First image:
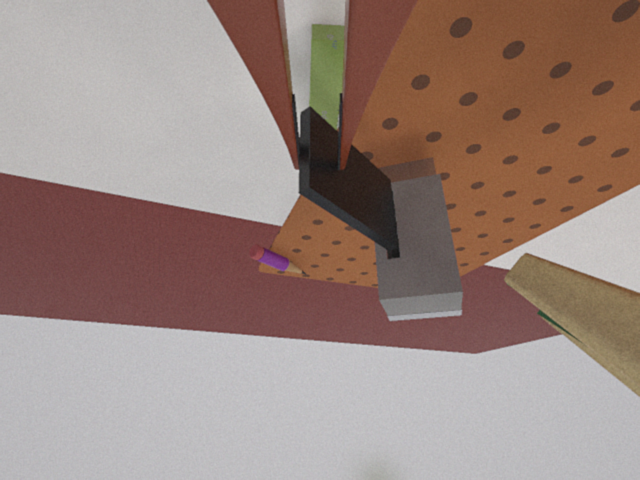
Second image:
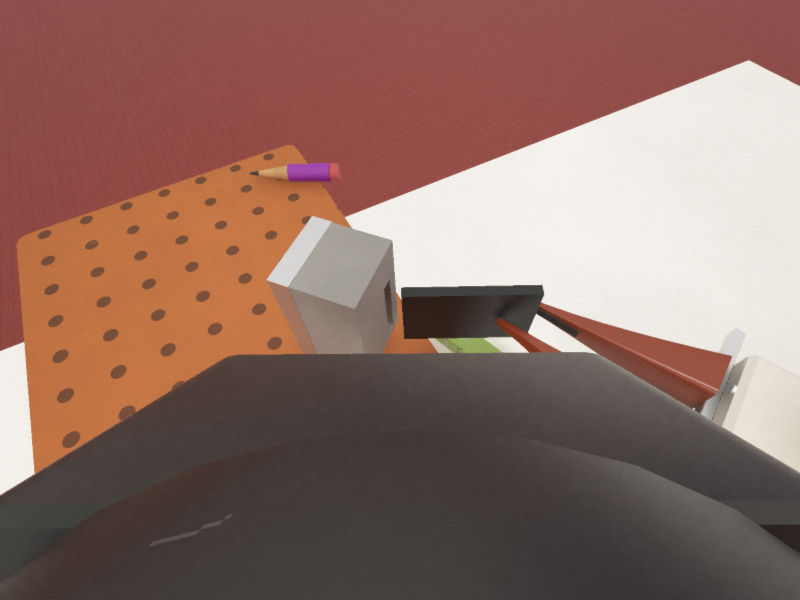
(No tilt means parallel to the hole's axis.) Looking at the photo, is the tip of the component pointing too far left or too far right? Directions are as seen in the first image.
It's pointing too far right.

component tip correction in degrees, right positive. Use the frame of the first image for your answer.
-22

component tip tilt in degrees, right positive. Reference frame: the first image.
22

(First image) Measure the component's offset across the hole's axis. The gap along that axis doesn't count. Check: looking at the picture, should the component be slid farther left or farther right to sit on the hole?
Farther left

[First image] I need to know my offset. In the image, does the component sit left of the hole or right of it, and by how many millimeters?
Right of it, 1 mm

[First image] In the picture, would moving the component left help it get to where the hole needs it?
Yes
